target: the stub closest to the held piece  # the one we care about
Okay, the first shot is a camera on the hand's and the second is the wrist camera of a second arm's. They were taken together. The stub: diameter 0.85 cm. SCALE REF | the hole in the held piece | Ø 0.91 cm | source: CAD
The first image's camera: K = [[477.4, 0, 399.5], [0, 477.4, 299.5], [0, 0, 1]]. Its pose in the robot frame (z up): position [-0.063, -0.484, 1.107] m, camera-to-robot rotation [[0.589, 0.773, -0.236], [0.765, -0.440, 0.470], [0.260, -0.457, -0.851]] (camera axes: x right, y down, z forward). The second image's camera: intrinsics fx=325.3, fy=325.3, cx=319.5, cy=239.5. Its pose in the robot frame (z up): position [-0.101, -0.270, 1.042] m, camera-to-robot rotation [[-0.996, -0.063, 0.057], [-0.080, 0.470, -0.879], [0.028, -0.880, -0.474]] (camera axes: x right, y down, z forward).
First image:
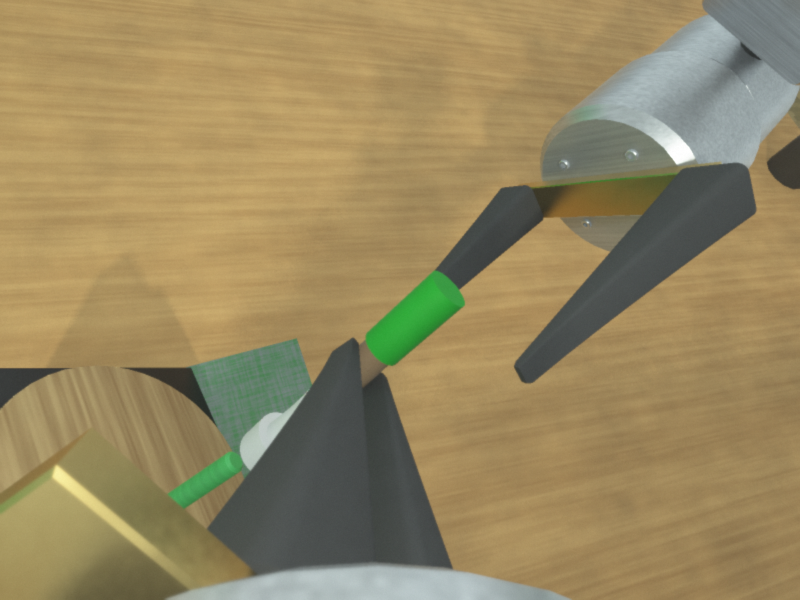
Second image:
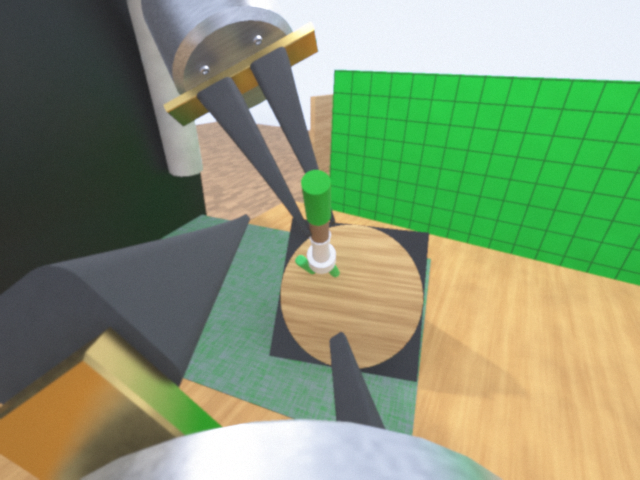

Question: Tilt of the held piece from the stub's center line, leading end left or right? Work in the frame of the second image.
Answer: left

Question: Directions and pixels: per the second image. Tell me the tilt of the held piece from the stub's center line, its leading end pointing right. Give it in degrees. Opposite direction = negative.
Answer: -5

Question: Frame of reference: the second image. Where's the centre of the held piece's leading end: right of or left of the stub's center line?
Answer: left

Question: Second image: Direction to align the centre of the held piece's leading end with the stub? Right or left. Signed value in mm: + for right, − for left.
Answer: +3.4

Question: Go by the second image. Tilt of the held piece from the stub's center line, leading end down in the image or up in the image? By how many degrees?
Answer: down, 13 degrees

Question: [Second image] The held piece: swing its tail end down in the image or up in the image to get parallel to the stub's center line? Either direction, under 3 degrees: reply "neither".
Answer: down

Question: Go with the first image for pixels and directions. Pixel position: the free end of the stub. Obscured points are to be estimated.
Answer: [236, 460]

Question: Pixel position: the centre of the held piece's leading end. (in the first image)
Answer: [263, 453]

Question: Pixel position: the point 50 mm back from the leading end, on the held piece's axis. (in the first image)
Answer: [349, 377]

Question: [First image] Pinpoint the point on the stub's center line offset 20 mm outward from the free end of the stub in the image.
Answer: [276, 433]

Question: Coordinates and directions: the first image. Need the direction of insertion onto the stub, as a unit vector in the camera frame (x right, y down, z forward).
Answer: [-0.80, 0.56, 0.20]

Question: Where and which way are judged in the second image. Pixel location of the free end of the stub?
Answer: [328, 263]

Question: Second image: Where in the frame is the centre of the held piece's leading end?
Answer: [321, 261]

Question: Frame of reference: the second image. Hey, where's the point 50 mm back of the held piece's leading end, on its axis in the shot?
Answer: [319, 228]

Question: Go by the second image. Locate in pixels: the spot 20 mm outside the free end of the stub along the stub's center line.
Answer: [325, 259]

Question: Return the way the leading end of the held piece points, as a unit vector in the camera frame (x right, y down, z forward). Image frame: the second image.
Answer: [0.03, 0.43, 0.90]

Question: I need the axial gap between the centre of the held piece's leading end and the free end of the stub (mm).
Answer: 11.6 mm

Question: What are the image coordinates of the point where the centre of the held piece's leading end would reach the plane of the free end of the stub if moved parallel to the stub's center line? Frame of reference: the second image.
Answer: [323, 263]

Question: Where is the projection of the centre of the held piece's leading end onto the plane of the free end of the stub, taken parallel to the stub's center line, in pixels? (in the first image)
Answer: [239, 469]

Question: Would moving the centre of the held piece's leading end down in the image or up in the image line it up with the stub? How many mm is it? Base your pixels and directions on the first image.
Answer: up, 3.4 mm
